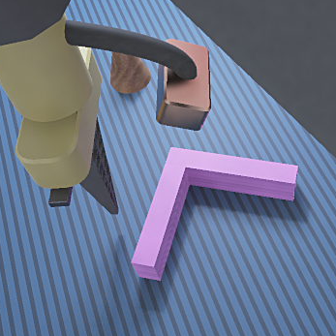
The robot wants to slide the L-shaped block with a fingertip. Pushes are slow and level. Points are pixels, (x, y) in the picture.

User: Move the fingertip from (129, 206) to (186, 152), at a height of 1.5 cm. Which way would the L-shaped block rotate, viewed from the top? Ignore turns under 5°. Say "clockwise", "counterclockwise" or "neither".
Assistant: clockwise
